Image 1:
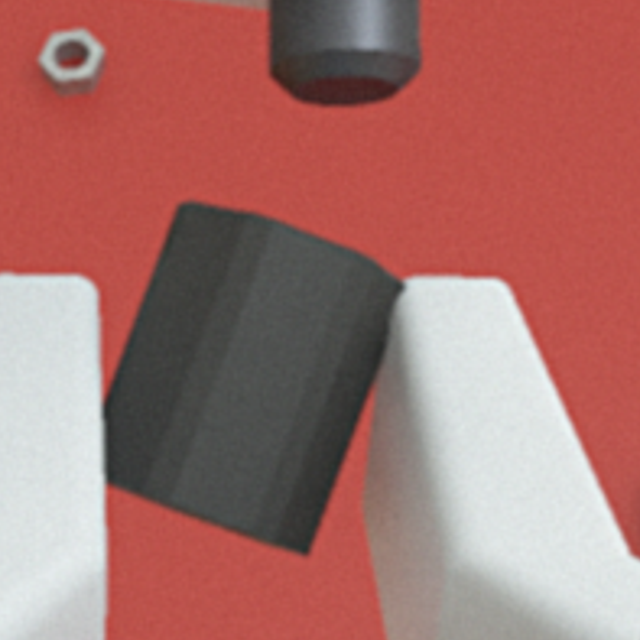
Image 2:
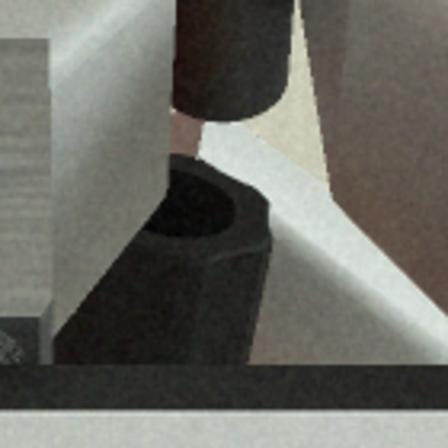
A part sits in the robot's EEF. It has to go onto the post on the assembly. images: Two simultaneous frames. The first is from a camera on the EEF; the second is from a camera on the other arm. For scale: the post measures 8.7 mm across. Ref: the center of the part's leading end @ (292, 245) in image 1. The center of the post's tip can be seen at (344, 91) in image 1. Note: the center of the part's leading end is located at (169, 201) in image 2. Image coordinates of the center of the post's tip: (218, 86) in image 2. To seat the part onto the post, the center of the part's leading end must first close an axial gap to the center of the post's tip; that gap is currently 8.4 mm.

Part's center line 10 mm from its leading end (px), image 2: (144, 331)
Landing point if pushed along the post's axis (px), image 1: (291, 104)
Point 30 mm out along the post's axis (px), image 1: (347, 611)
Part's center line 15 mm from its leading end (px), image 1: (201, 485)

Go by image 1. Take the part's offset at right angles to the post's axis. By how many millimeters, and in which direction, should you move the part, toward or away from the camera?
2.2 mm toward the camera

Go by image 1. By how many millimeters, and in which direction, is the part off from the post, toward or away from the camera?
2.2 mm away from the camera

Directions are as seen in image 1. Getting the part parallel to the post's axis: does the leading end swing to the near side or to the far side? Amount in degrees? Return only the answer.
Far side, 3°
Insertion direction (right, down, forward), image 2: [-0.02, -0.77, -0.64]
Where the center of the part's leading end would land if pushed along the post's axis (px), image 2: (172, 111)

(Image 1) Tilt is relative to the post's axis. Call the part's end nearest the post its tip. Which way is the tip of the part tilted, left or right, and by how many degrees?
Right, 21 degrees

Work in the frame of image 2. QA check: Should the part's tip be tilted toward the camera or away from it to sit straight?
The tip should be tilted 19° toward the camera.

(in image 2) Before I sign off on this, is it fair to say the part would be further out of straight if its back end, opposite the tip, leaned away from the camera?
No

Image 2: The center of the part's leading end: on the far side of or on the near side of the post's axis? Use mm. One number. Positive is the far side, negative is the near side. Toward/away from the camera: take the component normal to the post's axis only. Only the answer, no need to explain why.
-2.4

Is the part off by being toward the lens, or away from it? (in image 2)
Toward the lens, 2.4 mm.
